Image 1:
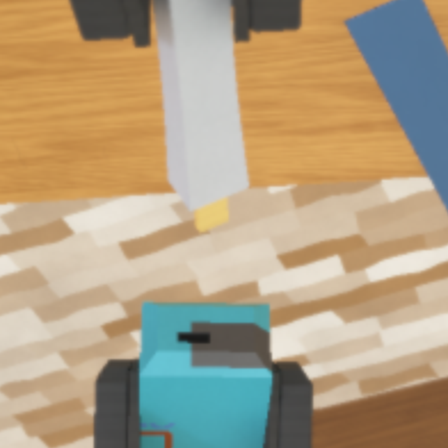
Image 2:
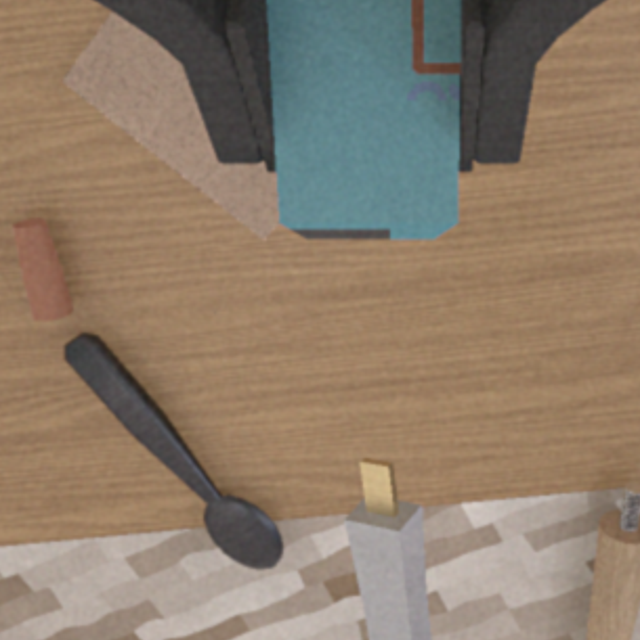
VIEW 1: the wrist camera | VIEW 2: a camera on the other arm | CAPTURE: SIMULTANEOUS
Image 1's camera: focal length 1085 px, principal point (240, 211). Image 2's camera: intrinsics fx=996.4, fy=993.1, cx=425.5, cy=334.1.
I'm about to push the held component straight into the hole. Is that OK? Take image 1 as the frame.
No. Tilt the held component's tail end 6 degrees right, pivoting on its leading end. Roll it 27 degrees clockwise, as seen from its tail end. Shift the held component 1.7 mm left and 2.1 mm farther from the camera. Then guide it straight in.
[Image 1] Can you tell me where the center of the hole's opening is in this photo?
(193, 337)
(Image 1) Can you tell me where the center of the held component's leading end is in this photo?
(212, 224)
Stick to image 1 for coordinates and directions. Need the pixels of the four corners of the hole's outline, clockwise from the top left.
(178, 332), (209, 332), (209, 342), (177, 342)
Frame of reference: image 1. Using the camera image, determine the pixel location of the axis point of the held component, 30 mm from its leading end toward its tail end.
(192, 17)
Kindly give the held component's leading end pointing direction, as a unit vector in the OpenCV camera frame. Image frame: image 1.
[0.05, 0.68, 0.73]
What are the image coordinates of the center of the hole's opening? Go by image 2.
(387, 233)
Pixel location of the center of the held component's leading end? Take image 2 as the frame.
(376, 462)
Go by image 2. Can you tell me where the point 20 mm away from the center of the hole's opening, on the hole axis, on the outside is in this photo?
(390, 402)
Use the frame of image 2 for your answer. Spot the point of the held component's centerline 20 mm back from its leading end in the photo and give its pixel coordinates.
(395, 603)
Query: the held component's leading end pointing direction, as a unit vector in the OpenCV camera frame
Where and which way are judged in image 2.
[-0.10, -0.91, -0.39]
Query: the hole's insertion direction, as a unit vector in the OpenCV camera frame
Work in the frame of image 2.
[0.00, -0.93, -0.37]
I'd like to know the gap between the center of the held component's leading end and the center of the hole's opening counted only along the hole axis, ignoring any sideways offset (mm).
26.5 mm
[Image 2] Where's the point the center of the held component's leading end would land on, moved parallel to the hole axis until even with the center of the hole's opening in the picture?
(371, 239)
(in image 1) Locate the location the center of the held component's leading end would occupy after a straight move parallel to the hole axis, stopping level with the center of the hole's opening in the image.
(205, 351)
